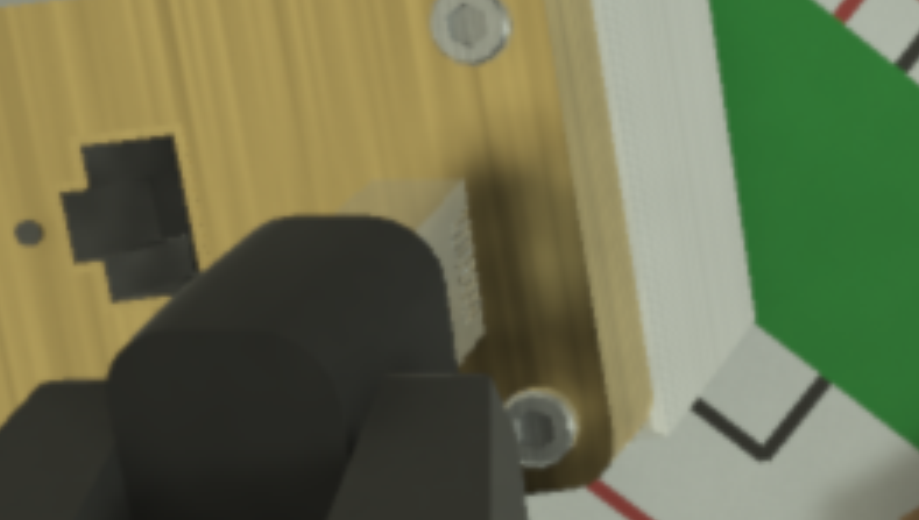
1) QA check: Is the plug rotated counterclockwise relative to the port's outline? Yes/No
No
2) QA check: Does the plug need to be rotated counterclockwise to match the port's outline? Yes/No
Yes
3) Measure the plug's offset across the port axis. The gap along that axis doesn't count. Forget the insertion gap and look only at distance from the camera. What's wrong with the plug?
Too close to the camera.
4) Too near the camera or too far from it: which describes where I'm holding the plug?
Too near the camera.
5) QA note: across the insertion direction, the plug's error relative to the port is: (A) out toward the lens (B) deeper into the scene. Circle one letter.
A
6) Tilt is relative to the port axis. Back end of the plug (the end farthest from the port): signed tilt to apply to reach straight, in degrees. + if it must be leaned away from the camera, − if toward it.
-7°
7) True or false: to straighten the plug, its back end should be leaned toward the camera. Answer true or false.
true
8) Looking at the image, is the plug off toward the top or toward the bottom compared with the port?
It's off toward the bottom of the image.
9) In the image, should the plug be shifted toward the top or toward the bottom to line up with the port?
Toward the top
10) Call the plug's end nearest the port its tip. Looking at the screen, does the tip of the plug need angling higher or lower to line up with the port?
Lower
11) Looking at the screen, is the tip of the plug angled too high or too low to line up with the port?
Too high
